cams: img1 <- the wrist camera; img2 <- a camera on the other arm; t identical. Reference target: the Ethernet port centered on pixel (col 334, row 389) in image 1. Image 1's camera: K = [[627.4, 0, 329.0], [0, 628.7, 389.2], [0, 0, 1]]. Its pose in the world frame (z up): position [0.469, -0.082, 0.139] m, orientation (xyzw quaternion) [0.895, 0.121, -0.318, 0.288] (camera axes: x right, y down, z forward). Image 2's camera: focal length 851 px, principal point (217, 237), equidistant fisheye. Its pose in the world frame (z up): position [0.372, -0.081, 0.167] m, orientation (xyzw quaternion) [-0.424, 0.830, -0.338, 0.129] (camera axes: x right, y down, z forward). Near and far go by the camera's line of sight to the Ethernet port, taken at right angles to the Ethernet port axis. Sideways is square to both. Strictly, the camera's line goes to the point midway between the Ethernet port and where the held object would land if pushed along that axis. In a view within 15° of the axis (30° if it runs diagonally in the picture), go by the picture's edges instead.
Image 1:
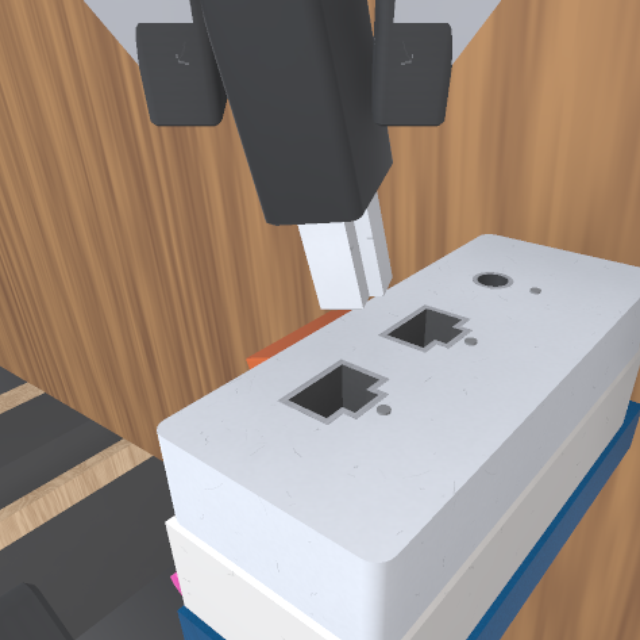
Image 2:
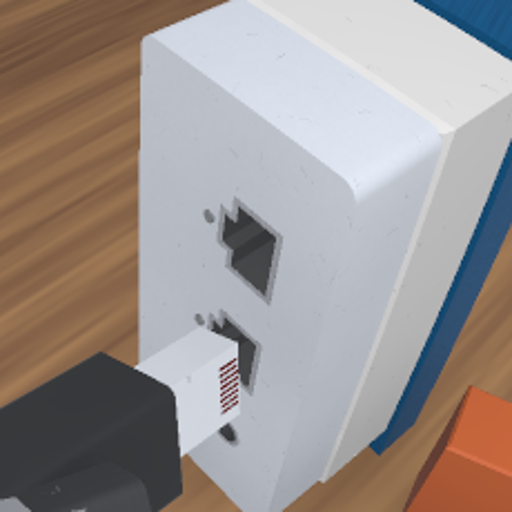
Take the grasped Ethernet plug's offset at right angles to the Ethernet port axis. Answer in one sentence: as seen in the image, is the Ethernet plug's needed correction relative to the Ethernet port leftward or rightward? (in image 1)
Its needed correction is leftward.
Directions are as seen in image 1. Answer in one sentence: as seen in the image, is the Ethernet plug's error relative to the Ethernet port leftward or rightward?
Its error is rightward.
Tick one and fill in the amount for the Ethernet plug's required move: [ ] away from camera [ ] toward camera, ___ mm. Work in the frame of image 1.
Toward camera, 13.1 mm
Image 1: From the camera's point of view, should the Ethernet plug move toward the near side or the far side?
Toward the near side.
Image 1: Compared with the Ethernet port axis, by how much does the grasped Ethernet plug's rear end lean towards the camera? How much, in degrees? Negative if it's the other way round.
+6.8
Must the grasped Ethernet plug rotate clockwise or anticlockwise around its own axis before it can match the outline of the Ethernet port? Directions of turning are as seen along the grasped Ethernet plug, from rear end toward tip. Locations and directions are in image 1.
Clockwise
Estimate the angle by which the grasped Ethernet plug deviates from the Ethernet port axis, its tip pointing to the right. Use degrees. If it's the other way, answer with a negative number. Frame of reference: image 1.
+11.2
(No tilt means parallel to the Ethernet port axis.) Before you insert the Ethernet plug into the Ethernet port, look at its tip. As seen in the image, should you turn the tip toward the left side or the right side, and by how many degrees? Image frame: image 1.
The left side, 11.2 degrees
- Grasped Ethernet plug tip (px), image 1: (353, 288)
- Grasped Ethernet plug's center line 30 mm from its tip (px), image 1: (305, 77)
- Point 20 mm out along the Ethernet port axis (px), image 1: (331, 256)
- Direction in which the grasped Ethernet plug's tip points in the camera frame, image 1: [0.22, 0.74, 0.63]
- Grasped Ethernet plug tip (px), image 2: (221, 369)
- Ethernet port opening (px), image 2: (252, 252)
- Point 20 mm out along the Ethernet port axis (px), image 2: (133, 328)
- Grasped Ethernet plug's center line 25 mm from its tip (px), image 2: (83, 462)
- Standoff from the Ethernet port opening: 9.7 mm
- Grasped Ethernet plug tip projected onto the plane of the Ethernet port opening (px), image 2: (272, 333)
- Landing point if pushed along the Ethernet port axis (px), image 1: (353, 344)
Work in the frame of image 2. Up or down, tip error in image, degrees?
Down 1.5°
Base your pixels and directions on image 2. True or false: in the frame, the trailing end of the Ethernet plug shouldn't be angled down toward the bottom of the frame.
False
